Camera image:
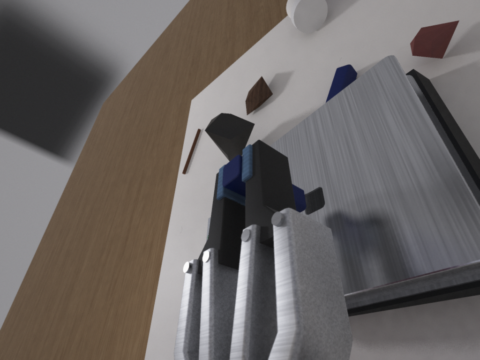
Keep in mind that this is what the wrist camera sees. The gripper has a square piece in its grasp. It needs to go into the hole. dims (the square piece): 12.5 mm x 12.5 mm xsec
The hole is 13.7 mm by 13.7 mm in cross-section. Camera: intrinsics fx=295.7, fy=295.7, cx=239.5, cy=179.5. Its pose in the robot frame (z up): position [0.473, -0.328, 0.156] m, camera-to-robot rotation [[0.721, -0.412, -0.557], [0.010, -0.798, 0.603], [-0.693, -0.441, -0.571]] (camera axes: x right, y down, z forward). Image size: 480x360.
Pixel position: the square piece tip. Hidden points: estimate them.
(296, 203)

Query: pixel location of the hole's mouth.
(313, 200)

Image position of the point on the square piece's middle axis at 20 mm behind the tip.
(268, 189)

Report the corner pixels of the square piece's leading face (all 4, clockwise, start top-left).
(287, 199), (303, 189), (306, 209), (289, 218)

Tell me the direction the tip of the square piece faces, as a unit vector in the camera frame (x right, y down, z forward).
[0.78, 0.39, 0.50]

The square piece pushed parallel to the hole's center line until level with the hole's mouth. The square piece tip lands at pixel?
(315, 213)

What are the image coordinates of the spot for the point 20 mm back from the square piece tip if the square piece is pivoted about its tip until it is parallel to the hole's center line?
(268, 189)

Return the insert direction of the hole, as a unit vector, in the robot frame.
[0.12, 0.00, -0.99]

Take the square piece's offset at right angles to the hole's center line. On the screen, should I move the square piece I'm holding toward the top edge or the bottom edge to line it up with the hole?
top

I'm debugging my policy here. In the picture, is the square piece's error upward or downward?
Downward

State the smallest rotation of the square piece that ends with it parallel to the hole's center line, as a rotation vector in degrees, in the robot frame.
[0, 0, 0]

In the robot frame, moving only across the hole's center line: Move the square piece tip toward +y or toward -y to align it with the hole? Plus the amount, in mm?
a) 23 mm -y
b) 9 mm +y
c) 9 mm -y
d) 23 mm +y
b

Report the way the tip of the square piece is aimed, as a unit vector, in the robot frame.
[0.12, 0.00, -0.99]

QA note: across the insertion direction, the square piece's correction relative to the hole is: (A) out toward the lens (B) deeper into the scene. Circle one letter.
B

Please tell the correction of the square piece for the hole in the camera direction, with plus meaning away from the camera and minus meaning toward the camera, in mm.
+6 mm

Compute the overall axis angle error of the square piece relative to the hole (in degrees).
0
